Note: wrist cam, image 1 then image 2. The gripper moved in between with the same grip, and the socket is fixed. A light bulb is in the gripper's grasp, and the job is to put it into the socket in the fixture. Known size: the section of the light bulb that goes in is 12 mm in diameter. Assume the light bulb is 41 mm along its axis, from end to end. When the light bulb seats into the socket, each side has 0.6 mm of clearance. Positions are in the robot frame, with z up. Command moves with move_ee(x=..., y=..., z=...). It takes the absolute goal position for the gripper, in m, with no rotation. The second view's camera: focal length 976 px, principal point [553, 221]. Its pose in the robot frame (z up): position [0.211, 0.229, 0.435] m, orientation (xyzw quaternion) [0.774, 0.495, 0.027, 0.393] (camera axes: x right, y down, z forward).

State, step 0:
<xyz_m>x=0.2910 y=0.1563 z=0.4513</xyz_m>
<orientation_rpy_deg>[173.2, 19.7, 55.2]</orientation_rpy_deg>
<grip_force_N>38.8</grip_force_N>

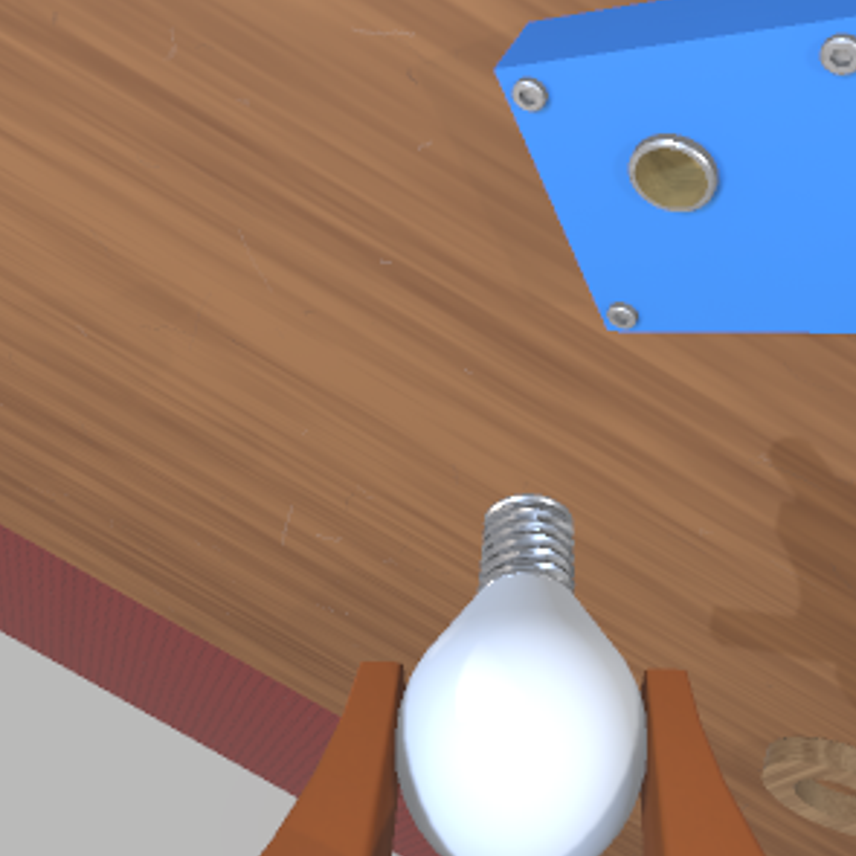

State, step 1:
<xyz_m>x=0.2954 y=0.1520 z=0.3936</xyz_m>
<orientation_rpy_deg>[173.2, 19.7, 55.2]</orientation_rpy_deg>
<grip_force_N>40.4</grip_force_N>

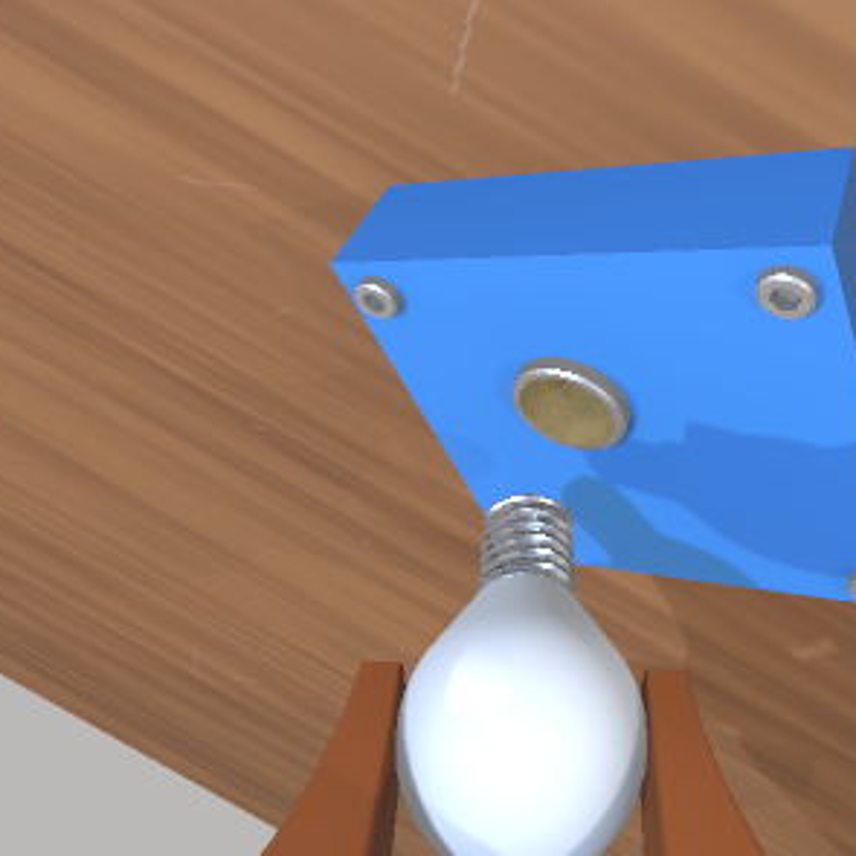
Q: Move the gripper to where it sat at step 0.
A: move_ee(x=0.2910, y=0.1563, z=0.4513)
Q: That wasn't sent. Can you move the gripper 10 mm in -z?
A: move_ee(x=0.2954, y=0.1520, z=0.3836)
